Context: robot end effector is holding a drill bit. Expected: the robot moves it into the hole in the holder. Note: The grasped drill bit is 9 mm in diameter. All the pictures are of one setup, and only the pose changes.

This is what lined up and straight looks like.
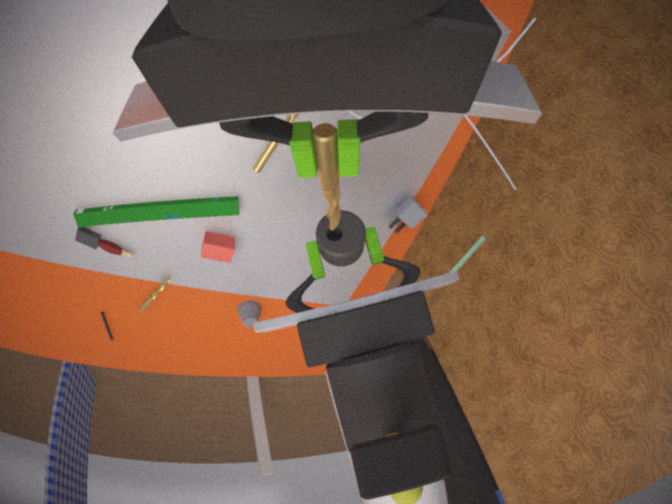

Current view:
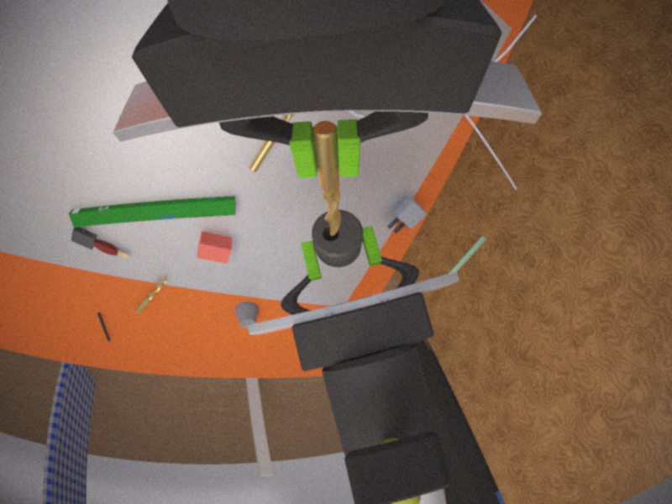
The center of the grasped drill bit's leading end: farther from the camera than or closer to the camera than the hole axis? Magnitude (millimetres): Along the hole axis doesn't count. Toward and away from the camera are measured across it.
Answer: 1.9 mm closer
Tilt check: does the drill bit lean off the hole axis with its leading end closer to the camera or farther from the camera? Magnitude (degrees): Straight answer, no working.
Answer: 3° closer
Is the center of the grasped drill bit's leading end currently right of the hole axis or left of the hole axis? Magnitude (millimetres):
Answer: 2.0 mm right
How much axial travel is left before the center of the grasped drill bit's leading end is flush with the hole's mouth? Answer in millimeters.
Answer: 10.8 mm

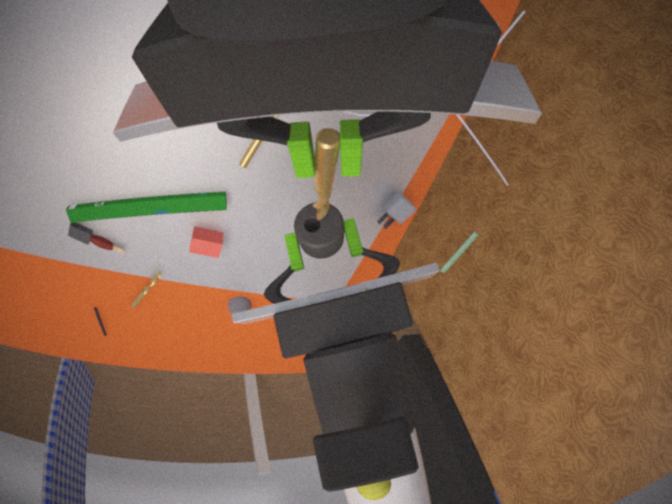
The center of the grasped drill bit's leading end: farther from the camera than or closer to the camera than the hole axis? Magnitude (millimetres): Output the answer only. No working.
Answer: 0.0 mm
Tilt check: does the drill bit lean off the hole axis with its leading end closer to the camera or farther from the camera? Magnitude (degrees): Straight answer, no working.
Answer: 8° farther
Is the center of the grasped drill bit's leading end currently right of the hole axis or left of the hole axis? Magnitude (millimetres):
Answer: 6.3 mm right
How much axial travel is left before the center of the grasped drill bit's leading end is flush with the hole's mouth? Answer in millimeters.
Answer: 13.7 mm
